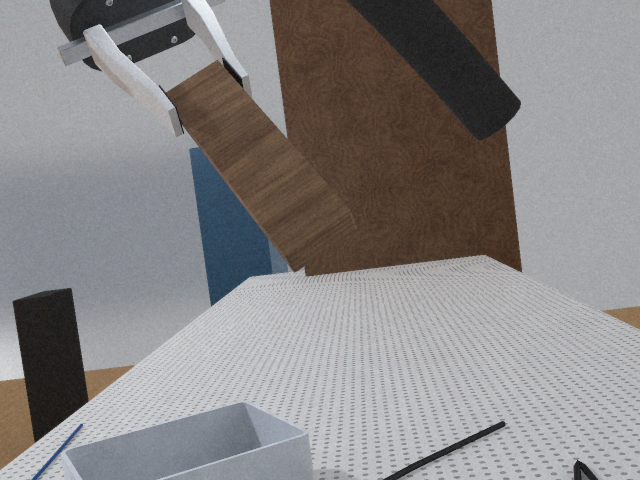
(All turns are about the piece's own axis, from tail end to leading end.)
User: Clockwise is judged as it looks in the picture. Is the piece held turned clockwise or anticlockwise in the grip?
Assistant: anticlockwise

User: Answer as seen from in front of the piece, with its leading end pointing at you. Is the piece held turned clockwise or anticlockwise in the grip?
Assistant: anticlockwise

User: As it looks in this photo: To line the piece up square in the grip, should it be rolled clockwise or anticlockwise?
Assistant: clockwise

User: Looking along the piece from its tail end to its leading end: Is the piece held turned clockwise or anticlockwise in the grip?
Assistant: clockwise

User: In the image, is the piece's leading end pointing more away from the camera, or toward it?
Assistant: toward
